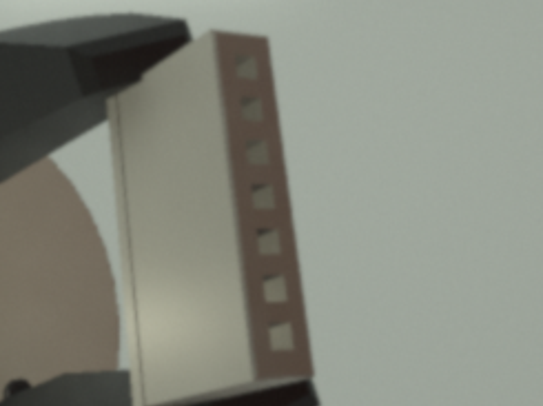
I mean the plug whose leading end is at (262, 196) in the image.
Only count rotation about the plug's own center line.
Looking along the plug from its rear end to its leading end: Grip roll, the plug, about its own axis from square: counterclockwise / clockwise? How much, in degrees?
18° counterclockwise

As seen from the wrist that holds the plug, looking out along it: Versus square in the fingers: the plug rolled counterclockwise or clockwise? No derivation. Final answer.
Counterclockwise

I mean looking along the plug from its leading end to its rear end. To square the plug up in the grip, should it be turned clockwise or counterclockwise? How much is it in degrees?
18° counterclockwise
